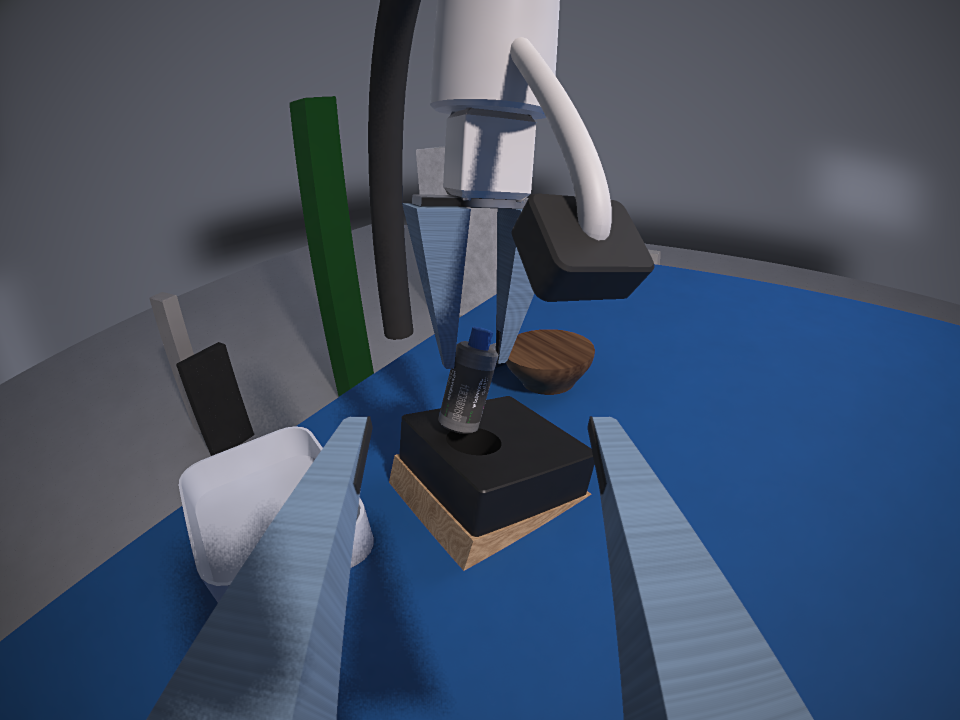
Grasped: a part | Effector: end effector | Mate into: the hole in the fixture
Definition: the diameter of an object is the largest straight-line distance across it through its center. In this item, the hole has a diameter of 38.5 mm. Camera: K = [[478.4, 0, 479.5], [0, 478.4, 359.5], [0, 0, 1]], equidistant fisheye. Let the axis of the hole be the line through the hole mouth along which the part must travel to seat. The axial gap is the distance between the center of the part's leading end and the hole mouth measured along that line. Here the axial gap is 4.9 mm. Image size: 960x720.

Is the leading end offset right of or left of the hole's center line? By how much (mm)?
13 mm left
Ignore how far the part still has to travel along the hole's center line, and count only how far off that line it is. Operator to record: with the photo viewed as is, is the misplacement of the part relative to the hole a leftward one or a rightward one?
Leftward
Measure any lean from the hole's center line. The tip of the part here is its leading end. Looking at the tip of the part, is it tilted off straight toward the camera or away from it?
Toward
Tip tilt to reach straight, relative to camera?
6° away from the camera.
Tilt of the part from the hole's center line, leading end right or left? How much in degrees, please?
7° left
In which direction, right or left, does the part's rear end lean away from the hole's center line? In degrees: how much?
7° right
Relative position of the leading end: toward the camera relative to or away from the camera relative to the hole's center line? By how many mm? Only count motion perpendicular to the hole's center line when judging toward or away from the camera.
9 mm away
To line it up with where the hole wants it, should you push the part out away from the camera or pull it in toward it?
Pull in
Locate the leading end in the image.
[457, 426]
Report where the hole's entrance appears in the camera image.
[473, 440]
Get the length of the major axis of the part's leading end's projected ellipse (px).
35
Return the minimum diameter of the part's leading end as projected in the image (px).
13
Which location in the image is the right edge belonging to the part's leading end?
[474, 430]
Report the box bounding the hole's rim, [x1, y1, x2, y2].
[446, 427, 501, 455]
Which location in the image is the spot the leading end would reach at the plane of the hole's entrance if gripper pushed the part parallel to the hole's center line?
[456, 432]
